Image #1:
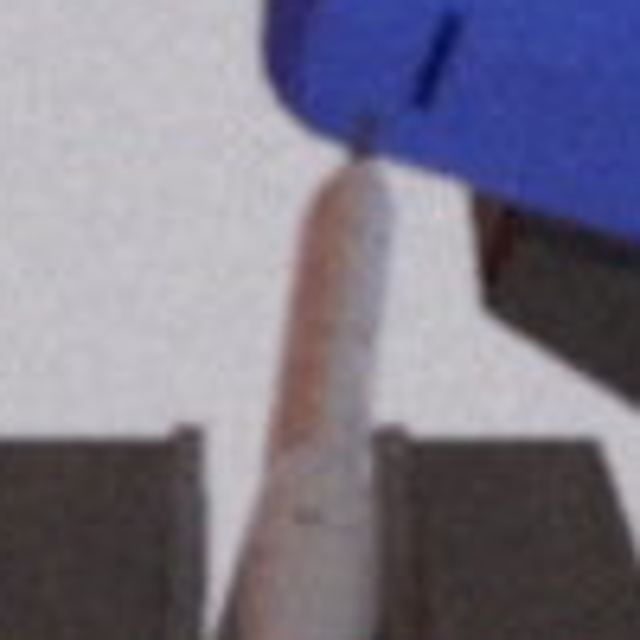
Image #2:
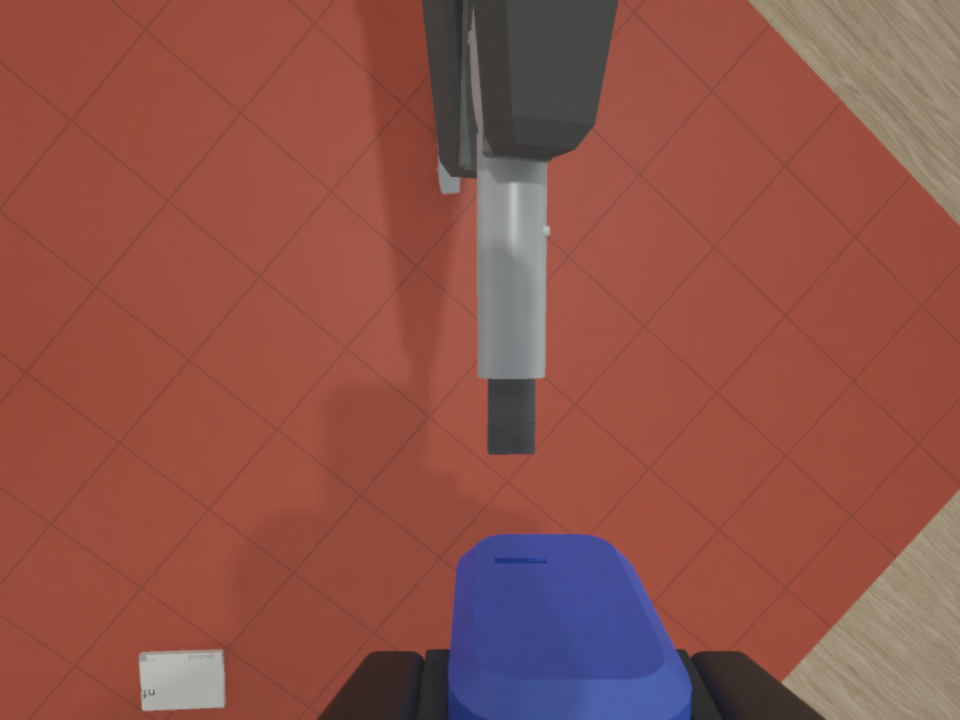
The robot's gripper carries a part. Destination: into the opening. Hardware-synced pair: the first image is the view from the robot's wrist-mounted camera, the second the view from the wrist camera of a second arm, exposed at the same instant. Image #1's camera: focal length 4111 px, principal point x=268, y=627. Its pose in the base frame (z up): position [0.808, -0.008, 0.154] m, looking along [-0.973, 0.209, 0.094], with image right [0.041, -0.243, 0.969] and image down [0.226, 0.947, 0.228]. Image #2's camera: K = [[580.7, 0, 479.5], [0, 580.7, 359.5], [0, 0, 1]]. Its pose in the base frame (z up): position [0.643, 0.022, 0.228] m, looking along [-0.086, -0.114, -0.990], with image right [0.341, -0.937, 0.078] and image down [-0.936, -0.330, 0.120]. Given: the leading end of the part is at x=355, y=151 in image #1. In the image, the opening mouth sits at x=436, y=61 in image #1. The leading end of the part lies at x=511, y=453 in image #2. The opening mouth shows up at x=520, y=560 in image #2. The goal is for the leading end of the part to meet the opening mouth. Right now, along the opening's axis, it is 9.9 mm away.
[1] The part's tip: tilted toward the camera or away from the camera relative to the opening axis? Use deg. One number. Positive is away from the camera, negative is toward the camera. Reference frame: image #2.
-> -4
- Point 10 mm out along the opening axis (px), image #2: x=521, y=465
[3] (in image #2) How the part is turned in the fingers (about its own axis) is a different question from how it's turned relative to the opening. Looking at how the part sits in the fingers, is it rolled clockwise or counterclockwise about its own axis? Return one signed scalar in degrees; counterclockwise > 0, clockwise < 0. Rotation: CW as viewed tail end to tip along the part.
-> -15
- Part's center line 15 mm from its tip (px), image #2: x=511, y=308
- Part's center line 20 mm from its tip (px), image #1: x=327, y=368
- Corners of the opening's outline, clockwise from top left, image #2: x=494, y=558, x=545, y=558, x=546, y=563, x=494, y=563
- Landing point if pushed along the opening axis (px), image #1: x=353, y=53
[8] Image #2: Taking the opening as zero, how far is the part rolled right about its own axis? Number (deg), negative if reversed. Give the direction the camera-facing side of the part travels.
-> 3
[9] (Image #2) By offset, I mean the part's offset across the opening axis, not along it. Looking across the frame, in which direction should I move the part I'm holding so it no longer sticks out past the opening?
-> To the right.
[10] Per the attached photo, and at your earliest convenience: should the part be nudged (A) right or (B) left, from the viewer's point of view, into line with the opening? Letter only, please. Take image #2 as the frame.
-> A
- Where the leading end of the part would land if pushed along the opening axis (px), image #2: x=510, y=543
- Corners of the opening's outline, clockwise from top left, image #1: x=444, y=8, x=467, y=15, x=428, y=113, x=406, y=106
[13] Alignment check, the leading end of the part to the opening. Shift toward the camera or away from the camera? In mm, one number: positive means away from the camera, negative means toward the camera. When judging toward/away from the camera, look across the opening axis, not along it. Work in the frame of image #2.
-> -3.6
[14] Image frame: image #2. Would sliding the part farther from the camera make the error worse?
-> Yes
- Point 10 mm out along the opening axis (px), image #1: x=442, y=160
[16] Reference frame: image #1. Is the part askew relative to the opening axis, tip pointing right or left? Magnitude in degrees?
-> 4 degrees right
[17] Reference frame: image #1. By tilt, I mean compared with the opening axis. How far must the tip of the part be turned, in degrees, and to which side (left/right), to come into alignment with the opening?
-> 4 degrees, left
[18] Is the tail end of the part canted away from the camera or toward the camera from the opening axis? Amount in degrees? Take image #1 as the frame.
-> 1 degree toward
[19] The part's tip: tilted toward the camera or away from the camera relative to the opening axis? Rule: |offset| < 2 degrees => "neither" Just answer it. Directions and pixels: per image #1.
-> neither
